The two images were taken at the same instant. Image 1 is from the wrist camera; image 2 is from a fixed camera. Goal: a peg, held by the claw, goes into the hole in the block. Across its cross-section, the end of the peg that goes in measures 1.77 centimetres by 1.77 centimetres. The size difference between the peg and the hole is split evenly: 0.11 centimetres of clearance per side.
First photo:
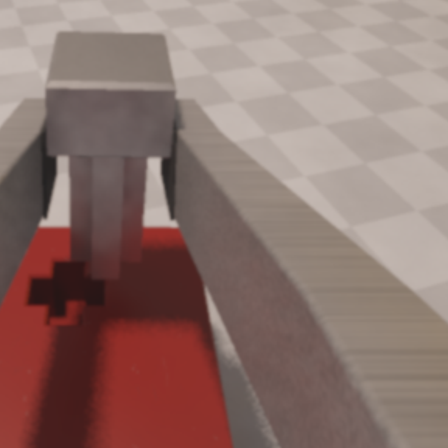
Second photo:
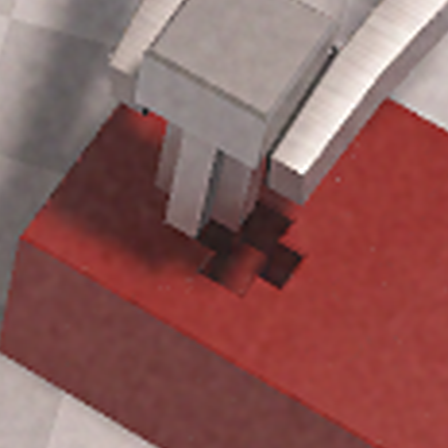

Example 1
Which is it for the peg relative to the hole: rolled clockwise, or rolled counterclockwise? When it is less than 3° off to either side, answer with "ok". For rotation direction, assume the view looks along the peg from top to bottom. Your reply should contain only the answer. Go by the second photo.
ok

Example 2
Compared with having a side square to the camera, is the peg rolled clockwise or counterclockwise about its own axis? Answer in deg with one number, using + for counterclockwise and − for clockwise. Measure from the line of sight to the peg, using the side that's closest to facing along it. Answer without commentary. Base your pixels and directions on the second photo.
-19.3
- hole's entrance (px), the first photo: (67, 289)
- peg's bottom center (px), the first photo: (105, 252)
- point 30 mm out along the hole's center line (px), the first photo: (62, 203)
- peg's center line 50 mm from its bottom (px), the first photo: (110, 82)
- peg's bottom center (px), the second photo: (204, 197)
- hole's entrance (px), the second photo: (247, 244)
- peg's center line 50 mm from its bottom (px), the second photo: (237, 55)
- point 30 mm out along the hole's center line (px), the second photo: (272, 163)
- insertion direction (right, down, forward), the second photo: [-0.04, 0.49, 0.87]
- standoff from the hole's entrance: 11.2 mm
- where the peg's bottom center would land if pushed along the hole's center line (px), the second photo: (195, 226)
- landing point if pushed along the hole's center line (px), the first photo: (105, 282)

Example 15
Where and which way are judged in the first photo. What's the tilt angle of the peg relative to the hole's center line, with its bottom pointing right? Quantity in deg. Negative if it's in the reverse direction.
-1.0

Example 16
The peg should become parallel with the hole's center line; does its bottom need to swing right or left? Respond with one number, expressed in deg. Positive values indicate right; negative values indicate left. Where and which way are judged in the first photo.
1.0

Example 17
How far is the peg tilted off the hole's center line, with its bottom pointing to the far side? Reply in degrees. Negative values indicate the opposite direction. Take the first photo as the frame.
-1.1
